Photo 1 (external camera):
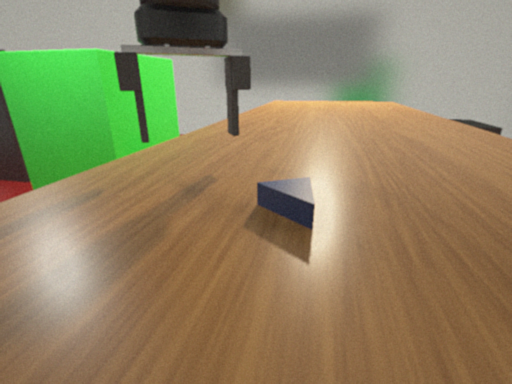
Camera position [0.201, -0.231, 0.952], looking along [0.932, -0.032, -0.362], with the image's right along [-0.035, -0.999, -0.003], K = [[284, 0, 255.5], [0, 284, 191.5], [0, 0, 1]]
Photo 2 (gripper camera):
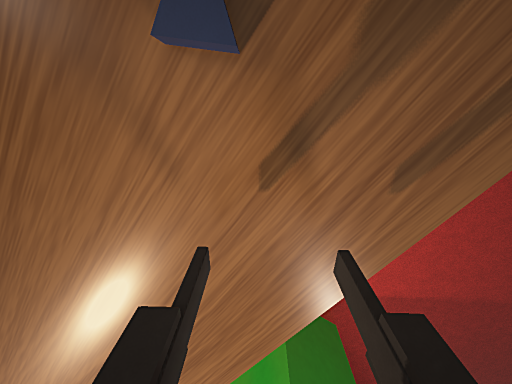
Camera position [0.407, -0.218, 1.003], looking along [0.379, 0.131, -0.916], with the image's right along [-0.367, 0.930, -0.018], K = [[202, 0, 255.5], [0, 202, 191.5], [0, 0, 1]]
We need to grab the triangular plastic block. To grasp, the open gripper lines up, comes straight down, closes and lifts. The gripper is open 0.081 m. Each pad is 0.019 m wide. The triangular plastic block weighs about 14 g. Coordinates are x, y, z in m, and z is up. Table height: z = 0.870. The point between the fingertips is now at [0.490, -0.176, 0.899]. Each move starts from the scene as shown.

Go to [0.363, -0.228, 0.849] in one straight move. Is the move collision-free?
No.

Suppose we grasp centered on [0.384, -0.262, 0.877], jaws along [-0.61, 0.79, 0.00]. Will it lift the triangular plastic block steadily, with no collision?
Yes.
